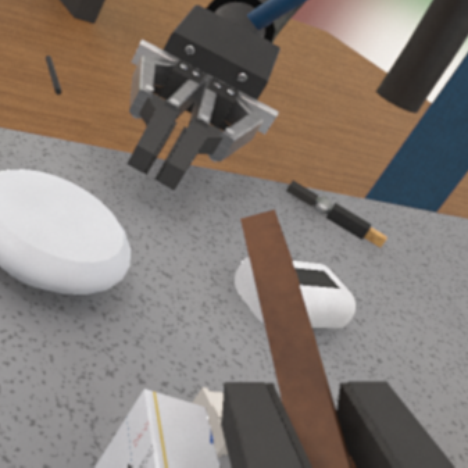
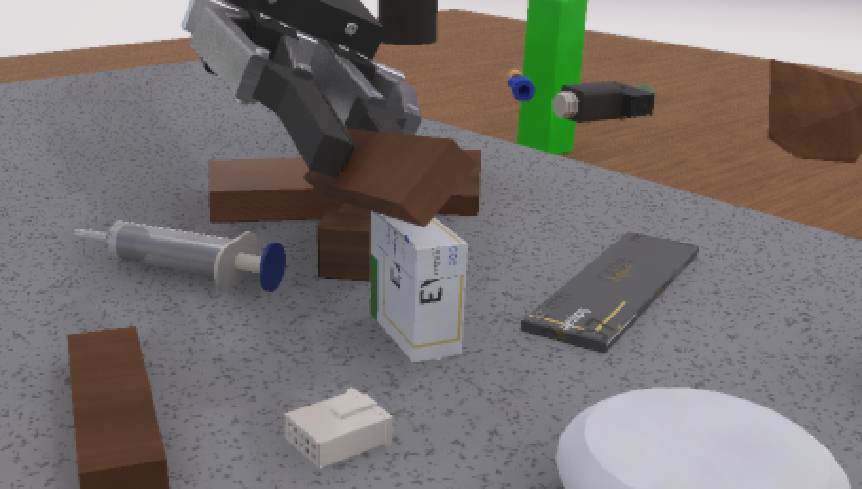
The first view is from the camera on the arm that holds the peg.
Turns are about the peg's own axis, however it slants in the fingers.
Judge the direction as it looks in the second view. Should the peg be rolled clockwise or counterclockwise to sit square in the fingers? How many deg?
Counterclockwise, 24 degrees
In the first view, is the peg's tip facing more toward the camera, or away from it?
Away
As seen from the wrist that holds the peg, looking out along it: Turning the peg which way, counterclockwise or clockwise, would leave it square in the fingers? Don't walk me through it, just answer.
Clockwise
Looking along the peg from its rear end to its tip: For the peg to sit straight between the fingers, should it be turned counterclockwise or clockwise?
Clockwise
